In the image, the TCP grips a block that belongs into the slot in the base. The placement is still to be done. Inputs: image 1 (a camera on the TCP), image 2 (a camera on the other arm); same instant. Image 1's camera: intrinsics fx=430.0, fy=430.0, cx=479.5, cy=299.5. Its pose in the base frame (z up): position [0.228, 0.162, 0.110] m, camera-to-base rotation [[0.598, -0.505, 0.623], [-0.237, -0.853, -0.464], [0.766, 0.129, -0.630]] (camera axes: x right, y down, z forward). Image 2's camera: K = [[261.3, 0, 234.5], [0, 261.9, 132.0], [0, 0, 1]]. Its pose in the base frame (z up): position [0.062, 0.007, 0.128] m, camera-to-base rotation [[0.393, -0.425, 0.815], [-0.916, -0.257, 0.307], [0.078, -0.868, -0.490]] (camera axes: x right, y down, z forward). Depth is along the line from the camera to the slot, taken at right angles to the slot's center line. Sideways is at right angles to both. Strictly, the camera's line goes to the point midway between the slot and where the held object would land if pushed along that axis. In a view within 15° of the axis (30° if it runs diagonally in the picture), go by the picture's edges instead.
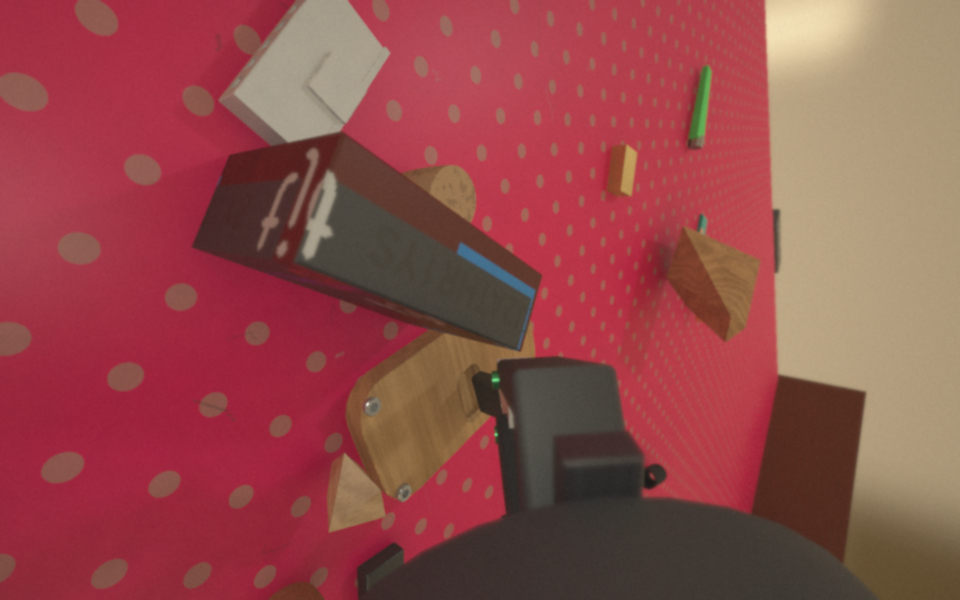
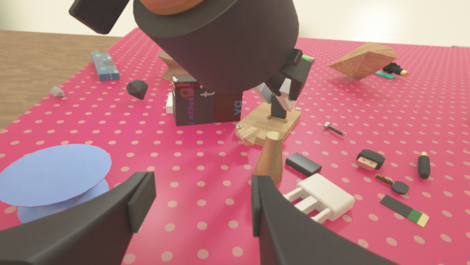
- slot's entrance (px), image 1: (472, 393)
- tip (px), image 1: (480, 391)
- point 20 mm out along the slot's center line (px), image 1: (514, 408)
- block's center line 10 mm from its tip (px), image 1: (498, 397)
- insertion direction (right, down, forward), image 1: [-0.77, -0.13, 0.63]
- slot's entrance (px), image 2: (277, 119)
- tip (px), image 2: (278, 116)
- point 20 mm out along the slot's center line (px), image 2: (280, 101)
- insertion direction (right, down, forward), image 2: [-0.08, 0.87, 0.49]
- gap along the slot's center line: 2 mm
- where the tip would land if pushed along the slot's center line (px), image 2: (278, 118)
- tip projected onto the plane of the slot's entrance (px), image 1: (476, 389)
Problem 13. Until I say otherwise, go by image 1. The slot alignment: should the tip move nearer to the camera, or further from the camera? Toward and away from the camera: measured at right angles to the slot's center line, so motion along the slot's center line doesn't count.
nearer
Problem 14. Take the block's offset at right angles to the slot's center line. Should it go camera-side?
Yes.
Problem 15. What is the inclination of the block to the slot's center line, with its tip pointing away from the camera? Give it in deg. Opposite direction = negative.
9
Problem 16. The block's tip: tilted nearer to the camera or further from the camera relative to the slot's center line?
further
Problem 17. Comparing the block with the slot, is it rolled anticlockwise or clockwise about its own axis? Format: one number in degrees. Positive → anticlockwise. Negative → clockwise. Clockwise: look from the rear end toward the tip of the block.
-2
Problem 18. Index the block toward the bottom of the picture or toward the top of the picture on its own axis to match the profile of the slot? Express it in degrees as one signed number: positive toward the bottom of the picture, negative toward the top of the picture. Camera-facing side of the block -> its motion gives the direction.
2
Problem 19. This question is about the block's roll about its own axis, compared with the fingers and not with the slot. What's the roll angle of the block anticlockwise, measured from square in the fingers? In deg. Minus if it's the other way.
11
